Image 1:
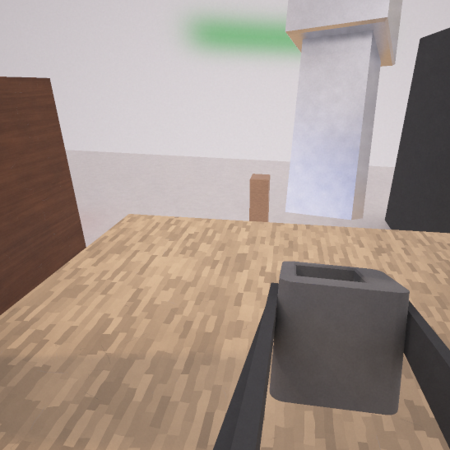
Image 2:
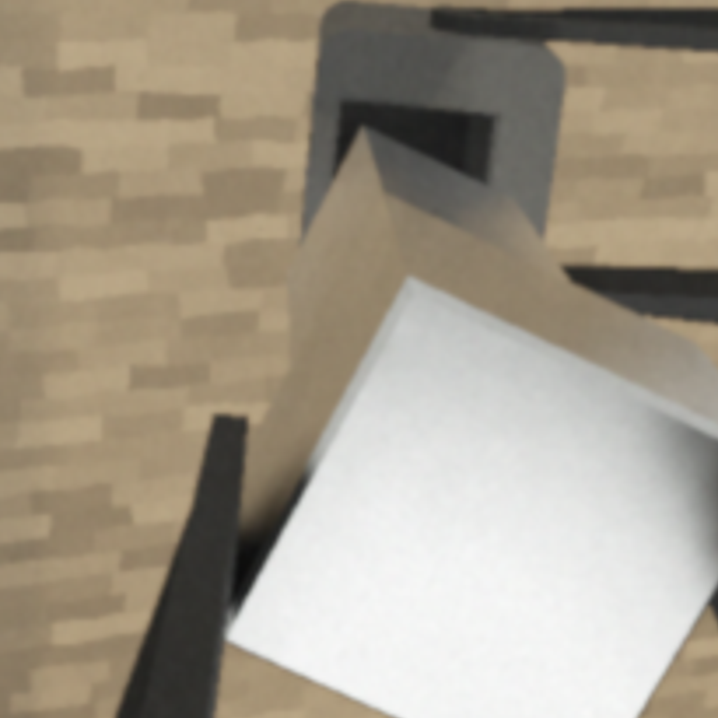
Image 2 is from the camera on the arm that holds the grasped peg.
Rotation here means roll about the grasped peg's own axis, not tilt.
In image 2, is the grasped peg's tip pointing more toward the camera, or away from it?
away
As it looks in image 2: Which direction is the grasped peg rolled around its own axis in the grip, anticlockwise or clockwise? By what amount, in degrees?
clockwise, 21°
